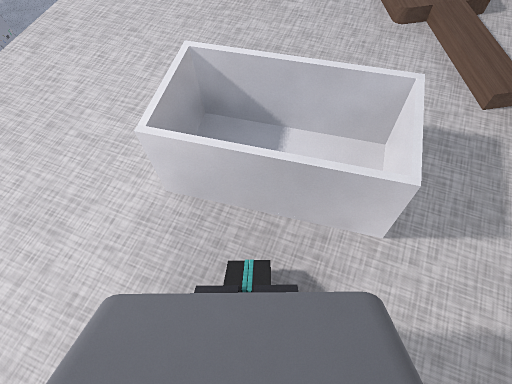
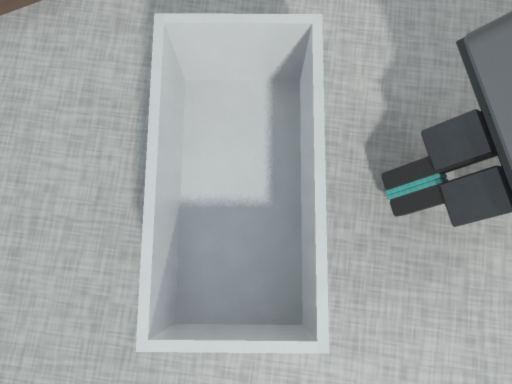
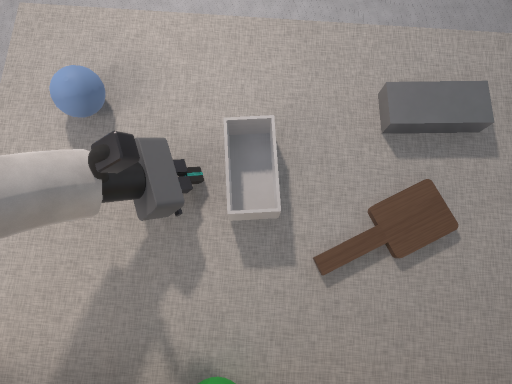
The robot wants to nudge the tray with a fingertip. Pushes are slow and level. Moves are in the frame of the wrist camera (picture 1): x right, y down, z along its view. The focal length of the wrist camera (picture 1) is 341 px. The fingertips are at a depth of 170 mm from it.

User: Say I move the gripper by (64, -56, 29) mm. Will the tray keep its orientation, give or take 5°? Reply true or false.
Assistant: false

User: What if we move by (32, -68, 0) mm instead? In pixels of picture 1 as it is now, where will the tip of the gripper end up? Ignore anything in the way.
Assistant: (313, 131)

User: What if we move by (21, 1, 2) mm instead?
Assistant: (292, 268)
